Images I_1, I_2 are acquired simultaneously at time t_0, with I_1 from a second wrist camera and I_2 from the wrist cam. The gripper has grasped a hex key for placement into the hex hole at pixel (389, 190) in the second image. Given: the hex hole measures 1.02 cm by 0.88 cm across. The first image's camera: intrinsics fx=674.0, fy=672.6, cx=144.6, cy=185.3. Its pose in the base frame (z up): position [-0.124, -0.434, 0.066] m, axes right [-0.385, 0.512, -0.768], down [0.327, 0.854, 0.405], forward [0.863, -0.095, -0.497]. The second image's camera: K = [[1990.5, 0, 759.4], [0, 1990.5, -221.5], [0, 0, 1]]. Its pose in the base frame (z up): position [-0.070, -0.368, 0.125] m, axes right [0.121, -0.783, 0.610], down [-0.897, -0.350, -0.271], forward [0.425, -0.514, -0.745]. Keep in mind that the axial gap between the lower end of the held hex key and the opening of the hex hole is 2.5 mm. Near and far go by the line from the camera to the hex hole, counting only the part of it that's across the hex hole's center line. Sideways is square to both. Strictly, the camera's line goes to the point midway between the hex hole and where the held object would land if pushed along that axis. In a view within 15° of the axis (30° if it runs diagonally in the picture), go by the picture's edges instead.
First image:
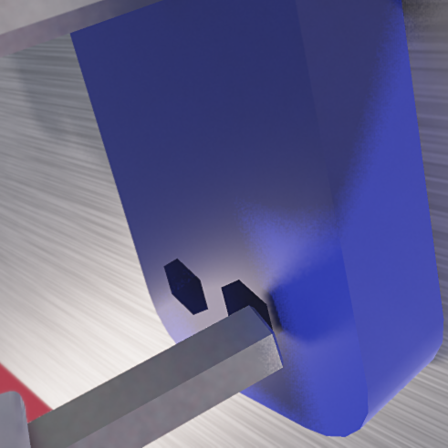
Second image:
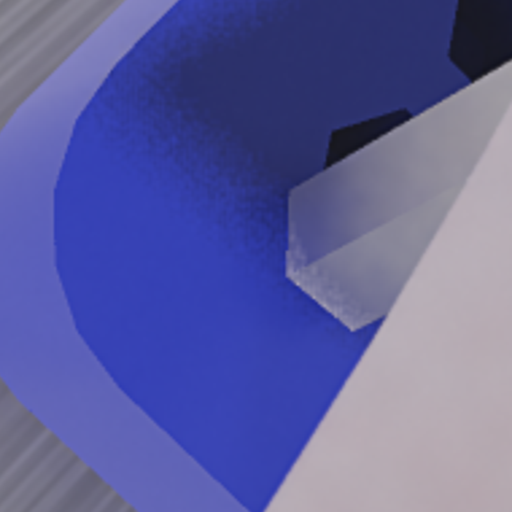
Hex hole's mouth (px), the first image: (246,311)
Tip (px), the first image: (263,336)
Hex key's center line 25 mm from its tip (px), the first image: (89,432)
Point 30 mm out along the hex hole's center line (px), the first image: (65,441)
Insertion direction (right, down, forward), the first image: [0.77, -0.41, 0.50]
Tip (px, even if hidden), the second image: (347,248)
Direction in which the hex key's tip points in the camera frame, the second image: [-0.68, 0.44, 0.58]
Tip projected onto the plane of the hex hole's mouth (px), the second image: (327,252)
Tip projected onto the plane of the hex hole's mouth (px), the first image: (276,326)

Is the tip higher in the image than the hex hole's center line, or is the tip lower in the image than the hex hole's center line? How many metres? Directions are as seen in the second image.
Lower, 0.0027 m

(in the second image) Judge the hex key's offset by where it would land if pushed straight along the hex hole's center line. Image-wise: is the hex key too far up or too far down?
Too far down

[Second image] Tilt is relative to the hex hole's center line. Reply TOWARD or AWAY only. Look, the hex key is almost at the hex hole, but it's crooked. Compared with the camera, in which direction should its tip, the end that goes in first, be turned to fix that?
AWAY

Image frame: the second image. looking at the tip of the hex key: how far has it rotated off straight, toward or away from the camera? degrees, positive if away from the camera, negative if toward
-10.2°

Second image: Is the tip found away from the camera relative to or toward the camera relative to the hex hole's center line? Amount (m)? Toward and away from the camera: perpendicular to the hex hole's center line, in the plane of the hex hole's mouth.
Toward, 0.0046 m

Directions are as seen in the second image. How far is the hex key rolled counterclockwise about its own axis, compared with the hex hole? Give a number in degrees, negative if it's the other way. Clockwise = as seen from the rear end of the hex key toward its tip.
+4.6

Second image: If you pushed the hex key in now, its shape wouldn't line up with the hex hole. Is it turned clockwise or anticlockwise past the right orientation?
It's turned anticlockwise past it.

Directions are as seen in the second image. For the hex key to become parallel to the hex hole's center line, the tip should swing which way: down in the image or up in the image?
Up

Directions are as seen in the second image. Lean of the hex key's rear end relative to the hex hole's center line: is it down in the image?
No

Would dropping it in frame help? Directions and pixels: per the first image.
No

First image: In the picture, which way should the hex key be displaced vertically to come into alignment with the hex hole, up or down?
Up

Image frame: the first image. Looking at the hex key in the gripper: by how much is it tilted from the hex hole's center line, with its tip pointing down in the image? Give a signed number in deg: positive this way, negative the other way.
+7.2

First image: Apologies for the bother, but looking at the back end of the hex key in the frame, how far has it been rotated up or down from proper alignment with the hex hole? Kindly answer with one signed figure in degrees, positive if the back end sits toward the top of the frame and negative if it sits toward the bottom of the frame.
+7.2°

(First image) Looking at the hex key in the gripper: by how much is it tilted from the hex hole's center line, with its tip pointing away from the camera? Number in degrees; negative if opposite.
-12.4

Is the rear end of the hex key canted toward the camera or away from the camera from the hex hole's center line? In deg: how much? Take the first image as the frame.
Away, 12.4°
